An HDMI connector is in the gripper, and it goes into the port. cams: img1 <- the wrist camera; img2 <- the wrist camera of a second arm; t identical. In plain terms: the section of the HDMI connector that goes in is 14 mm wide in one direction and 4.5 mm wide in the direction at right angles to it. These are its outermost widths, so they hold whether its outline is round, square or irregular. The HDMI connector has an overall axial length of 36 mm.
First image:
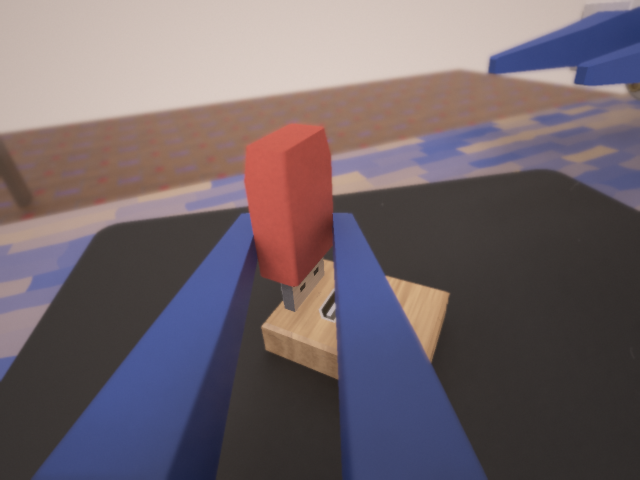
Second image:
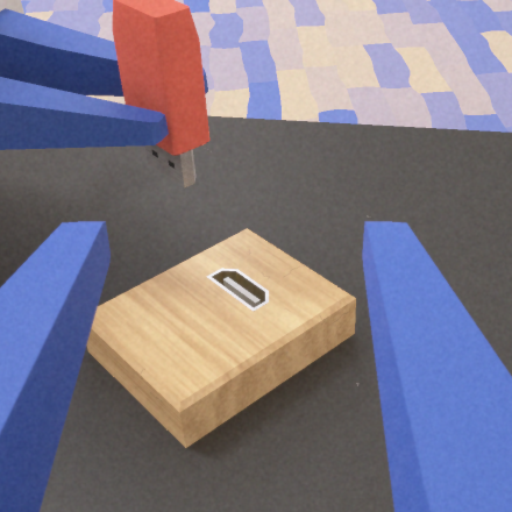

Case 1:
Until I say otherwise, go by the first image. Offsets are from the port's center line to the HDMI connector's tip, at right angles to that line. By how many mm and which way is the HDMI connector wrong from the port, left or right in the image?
8.8 mm left
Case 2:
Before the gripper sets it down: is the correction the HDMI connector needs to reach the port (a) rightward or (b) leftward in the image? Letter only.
a
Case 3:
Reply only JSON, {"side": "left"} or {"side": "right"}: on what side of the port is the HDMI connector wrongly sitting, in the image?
{"side": "left"}
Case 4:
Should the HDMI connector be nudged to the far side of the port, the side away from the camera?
Yes
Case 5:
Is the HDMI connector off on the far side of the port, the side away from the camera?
No
